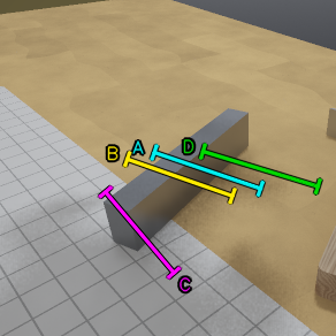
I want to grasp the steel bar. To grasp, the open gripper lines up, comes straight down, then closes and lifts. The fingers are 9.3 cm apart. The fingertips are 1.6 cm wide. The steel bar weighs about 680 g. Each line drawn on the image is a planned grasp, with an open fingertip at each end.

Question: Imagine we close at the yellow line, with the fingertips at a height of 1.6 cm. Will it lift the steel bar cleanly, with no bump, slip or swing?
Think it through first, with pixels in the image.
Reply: Open fingertips: (127, 159) and (232, 195)
Way in: clear.
The fingers overlap it by 1.5 cm from their tips.
Width at the pads: 1.9 cm
Once gripped, the pads press on it head-on.
Weight: about 680 g
Center of mass: (190, 168), 1.4 cm horizontally from the middle of where it's gripped
The pads can hold that.
Answer: Yes.
